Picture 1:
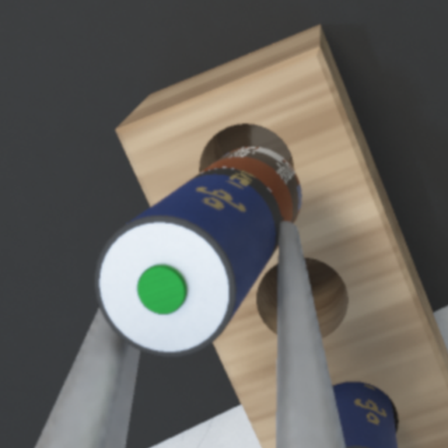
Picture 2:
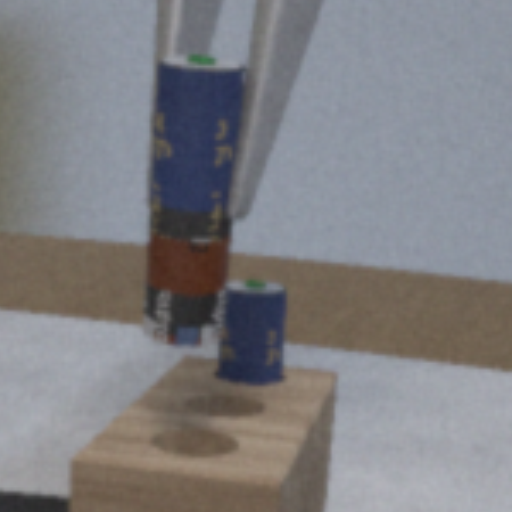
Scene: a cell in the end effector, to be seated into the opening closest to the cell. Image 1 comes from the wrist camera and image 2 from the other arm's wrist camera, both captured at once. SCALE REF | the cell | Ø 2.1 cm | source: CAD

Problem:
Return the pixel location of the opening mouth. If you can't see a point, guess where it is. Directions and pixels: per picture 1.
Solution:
(246, 170)
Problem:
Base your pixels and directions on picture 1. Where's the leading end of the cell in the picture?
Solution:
(253, 195)
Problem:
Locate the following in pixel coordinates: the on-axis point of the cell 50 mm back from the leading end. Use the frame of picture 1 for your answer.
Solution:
(197, 253)
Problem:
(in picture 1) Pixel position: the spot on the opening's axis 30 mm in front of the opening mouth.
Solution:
(235, 206)
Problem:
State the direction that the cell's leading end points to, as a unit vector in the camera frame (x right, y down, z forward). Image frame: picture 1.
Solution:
[0.21, -0.20, 0.96]
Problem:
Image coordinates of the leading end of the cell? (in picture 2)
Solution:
(182, 332)
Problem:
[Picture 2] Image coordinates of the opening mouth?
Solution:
(195, 442)
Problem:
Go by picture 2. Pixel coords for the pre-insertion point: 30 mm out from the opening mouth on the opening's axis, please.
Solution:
(200, 331)
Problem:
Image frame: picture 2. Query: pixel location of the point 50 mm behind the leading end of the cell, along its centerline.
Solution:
(196, 143)
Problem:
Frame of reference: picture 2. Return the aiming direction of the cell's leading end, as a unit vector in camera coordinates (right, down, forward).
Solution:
[-0.04, 0.91, 0.42]
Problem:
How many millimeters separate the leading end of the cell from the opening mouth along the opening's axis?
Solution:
29.5 mm
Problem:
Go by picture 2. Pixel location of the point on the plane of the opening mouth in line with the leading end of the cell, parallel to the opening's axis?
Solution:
(178, 441)
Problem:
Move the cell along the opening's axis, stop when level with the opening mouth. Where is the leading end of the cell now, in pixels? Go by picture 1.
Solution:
(262, 160)
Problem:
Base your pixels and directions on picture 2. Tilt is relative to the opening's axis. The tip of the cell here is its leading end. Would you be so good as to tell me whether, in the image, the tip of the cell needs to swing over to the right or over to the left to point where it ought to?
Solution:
It needs to swing 2° over to the right.
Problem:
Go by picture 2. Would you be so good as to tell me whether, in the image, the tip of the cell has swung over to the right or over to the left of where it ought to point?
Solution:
It has swung 2° over to the left.
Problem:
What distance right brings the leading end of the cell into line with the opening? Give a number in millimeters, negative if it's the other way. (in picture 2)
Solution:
4.6
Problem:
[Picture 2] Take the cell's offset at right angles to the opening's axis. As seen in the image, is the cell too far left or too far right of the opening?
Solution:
Too far left
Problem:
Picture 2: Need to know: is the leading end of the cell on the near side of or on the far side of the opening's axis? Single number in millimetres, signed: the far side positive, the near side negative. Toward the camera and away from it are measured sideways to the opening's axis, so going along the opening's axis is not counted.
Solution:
0.3
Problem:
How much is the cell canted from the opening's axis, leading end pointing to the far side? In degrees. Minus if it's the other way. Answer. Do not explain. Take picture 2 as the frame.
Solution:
8
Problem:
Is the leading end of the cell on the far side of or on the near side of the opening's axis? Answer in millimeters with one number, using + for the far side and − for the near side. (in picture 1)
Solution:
-3.4
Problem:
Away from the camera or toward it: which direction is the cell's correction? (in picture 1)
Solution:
Away from the camera.
